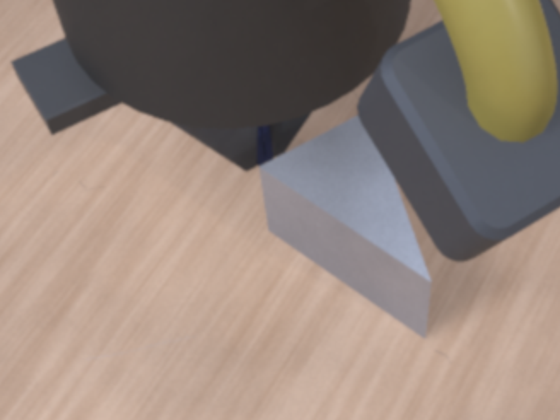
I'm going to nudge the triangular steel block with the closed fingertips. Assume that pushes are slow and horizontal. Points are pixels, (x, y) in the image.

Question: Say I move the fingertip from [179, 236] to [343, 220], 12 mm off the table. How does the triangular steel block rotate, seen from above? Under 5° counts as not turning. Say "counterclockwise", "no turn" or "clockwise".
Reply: clockwise
